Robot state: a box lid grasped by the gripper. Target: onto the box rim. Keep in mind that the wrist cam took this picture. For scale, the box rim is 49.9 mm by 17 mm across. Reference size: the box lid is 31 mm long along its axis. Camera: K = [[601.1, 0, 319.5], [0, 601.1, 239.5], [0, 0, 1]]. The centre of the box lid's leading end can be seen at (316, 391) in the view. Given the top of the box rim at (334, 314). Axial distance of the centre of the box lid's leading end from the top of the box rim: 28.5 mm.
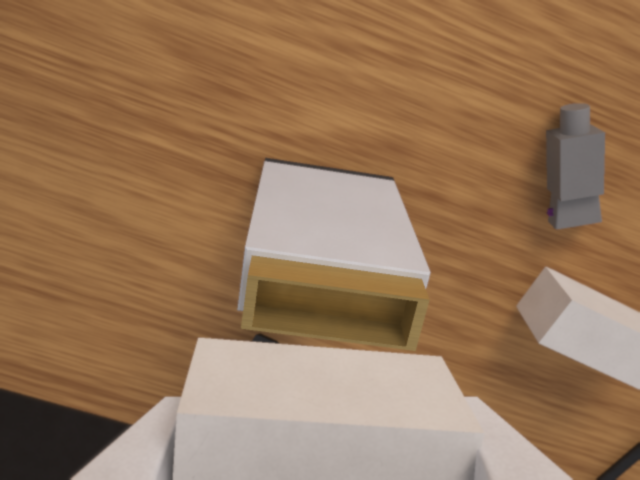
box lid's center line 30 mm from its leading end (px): (326, 475)
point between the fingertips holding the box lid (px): (321, 410)
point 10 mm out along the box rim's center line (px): (335, 334)
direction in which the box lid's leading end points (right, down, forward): [-0.07, -0.28, 0.96]
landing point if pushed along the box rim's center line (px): (315, 326)
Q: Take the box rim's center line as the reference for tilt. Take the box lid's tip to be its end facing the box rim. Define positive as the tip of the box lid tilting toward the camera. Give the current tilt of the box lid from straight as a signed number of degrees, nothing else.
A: -8
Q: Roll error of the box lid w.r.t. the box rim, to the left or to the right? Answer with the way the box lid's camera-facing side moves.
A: left
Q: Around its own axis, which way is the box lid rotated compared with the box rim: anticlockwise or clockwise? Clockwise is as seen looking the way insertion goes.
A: anticlockwise
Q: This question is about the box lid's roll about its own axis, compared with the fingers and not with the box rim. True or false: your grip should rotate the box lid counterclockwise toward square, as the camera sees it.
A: True
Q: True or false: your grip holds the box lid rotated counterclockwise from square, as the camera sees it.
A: False
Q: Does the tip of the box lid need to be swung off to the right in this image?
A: Yes.
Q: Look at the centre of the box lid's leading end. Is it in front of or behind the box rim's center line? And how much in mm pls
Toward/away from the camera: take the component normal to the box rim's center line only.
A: behind, 3.5 mm
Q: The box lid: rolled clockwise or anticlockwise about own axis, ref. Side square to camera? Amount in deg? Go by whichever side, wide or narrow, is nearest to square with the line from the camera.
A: clockwise, 13°
